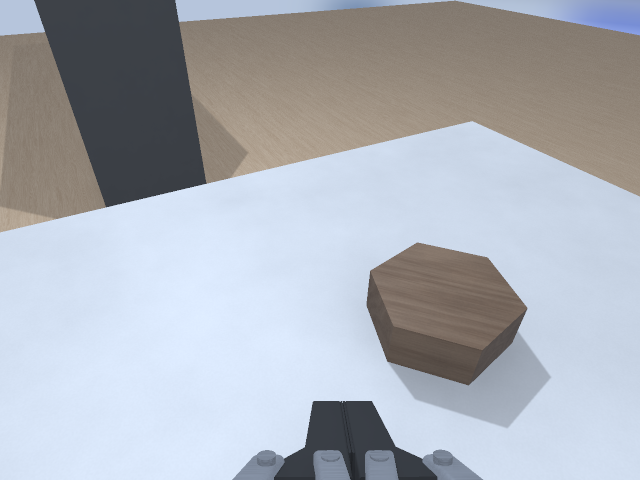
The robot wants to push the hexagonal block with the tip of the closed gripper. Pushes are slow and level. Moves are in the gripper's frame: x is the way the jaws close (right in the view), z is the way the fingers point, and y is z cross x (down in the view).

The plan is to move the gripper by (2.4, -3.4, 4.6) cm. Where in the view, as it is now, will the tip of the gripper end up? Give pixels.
(390, 294)

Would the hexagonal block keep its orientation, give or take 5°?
No

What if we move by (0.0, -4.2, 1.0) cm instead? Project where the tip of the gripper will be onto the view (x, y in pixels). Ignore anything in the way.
(341, 285)

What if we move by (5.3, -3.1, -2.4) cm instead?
(539, 340)
